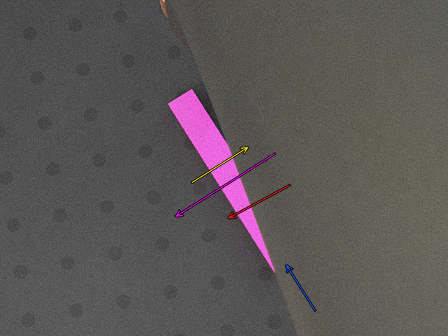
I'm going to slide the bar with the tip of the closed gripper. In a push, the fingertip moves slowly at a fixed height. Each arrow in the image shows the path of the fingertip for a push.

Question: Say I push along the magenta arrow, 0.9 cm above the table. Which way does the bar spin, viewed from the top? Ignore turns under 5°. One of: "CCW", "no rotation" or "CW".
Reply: CCW
